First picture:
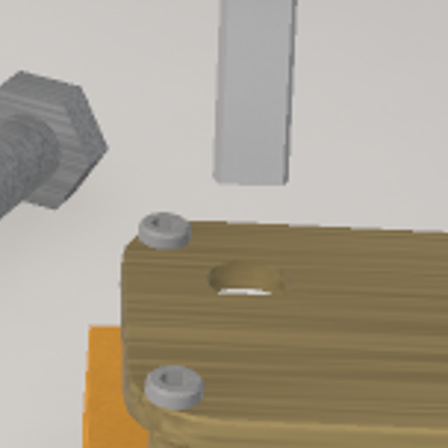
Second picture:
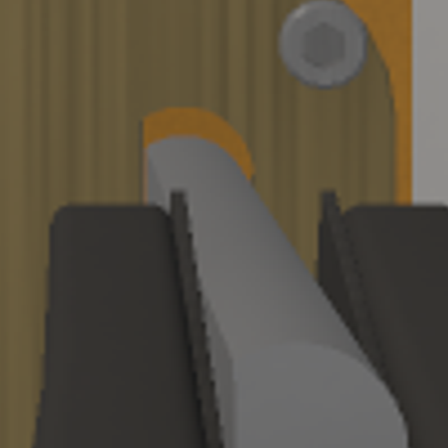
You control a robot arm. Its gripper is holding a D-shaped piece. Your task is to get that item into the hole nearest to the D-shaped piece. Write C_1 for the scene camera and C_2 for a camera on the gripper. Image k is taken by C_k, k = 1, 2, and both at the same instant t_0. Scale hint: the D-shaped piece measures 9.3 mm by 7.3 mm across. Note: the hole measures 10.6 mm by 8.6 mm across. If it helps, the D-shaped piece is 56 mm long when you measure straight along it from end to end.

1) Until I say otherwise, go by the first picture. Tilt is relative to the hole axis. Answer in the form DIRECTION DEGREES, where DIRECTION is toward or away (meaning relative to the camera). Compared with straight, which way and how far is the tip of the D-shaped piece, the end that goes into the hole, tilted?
toward 6

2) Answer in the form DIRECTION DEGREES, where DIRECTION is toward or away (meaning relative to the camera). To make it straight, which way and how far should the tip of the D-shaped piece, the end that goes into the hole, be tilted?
away 6

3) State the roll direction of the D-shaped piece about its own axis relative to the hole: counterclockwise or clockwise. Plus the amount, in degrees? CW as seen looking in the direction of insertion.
0°

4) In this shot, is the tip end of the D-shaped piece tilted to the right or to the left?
It's tilted to the right.

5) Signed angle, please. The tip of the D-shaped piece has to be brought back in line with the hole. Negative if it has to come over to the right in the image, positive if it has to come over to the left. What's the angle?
3°

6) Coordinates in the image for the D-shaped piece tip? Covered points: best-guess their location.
(250,177)

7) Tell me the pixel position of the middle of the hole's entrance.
(249,281)

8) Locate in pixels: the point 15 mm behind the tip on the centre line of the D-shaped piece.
(255,61)

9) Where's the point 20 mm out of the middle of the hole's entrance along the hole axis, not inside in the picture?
(263,136)

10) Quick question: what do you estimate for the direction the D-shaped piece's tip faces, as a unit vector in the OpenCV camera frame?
[-0.05, 0.96, 0.28]

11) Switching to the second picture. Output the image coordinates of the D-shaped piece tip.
(183,202)

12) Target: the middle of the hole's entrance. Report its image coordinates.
(184,175)

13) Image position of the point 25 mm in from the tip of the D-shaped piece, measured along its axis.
(221,285)

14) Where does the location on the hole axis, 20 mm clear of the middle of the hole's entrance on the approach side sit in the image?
(178,238)

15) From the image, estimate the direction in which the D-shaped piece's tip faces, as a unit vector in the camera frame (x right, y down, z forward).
[0.00, 0.04, 1.00]

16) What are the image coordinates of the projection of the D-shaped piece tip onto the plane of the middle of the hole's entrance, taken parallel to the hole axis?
(187,161)

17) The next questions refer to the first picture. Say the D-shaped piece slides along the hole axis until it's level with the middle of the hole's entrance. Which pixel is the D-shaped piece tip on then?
(240,279)

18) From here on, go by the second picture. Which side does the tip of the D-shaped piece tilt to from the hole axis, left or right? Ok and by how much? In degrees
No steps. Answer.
Left, 6°

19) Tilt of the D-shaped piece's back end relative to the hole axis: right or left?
Right
